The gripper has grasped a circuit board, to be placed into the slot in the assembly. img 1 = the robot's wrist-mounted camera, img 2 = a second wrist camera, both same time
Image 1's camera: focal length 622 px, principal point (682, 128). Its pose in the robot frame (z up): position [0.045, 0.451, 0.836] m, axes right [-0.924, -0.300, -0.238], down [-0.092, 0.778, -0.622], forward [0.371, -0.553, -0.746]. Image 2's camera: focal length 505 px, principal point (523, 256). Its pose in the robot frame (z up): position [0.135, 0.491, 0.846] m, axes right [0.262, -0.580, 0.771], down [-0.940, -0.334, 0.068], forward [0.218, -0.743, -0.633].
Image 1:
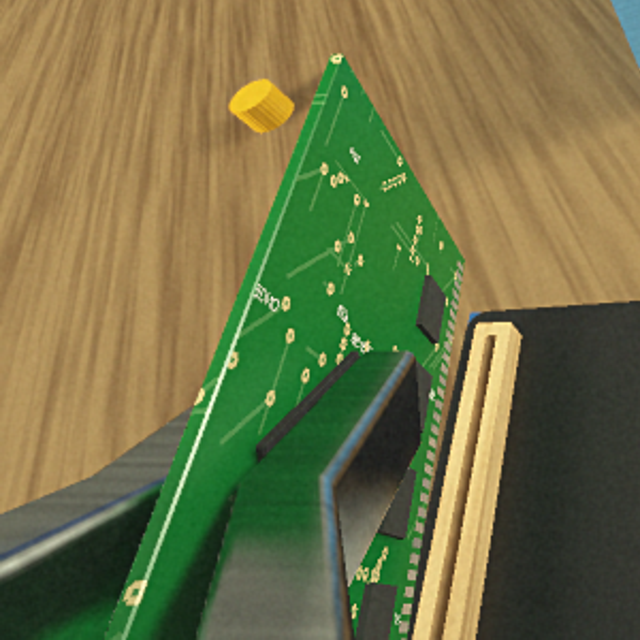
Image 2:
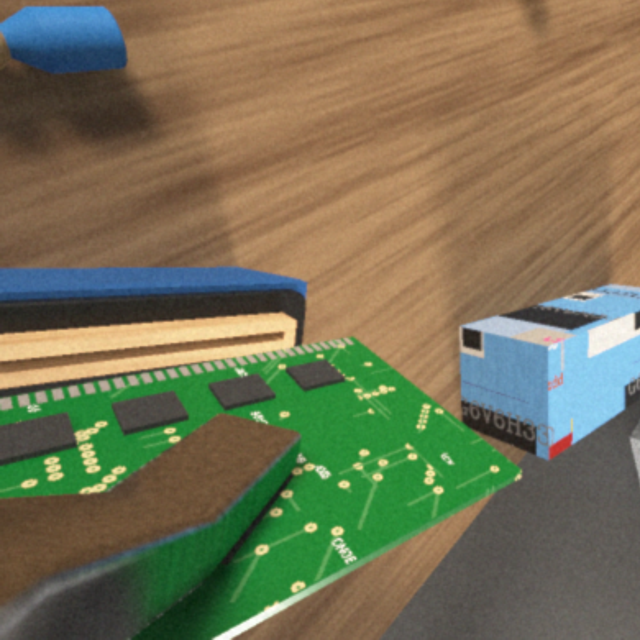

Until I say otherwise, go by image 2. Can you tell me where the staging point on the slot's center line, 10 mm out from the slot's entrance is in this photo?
(83, 377)
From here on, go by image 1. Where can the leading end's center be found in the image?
(425, 484)
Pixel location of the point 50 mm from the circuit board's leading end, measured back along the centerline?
(266, 396)
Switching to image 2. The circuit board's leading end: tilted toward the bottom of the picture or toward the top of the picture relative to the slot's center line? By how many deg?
up, 6°
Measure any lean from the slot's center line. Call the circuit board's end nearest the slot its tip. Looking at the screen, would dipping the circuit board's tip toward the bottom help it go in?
Yes
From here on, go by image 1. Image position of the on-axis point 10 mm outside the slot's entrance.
(422, 562)
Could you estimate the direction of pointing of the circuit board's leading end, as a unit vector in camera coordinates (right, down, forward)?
[0.00, 0.63, 0.78]
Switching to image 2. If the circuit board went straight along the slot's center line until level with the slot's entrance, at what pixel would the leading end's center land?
(136, 351)
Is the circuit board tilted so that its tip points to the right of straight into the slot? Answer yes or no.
yes
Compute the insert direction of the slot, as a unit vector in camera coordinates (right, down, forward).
[-0.76, -0.19, 0.62]
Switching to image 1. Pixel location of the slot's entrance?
(448, 568)
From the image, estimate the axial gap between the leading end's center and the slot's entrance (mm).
14.1 mm
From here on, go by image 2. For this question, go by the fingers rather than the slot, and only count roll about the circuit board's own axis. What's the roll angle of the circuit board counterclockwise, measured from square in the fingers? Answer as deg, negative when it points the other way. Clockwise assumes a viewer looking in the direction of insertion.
5
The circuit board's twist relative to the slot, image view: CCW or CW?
CCW
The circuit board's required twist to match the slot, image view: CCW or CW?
CW
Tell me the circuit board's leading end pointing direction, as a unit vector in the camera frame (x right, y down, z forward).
[-0.72, -0.30, 0.62]
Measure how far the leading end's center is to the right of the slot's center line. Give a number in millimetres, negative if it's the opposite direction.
9.9
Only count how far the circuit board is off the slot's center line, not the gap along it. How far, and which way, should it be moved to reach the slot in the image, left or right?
9.9 mm left
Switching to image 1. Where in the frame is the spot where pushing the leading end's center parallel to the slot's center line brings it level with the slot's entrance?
(459, 500)
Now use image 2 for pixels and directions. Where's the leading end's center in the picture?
(157, 373)
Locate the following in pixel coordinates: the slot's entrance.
(72, 359)
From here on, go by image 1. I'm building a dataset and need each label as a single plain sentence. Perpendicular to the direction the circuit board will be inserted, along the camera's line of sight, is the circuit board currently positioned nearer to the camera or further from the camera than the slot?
It is positioned further from the camera.
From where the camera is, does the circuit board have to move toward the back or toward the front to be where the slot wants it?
front
